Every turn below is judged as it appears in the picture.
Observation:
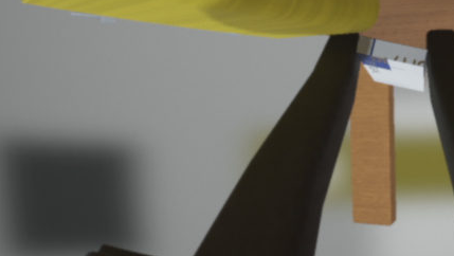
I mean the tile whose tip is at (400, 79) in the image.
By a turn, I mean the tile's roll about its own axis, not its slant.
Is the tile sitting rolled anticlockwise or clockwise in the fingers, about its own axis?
clockwise
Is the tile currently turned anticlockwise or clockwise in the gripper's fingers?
clockwise
